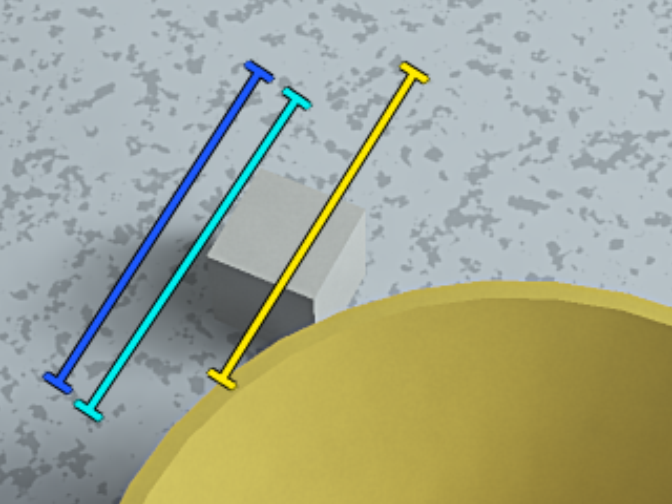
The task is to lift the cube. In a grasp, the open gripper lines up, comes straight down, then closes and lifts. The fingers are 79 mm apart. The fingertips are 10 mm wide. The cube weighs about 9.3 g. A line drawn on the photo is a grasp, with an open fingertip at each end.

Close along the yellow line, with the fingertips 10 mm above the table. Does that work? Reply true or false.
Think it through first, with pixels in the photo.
Open fingertips: (221, 379) and (414, 72)
Way in: clear.
The fingers overlap it by 12 mm from their tips.
Width at the pads: 21 mm
Once gripped, the pads press on it head-on.
Weight: about 9.3 g
Center of mass: (288, 265), 1 mm horizontally from the middle of where it's gripped
The pads can hold that.
Answer: true
